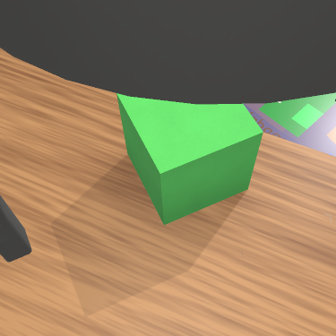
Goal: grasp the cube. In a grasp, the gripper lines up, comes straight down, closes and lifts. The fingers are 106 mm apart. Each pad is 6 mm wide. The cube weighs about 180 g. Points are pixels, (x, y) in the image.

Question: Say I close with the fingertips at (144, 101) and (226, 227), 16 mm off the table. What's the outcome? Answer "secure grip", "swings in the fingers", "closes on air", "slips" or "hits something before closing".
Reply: secure grip
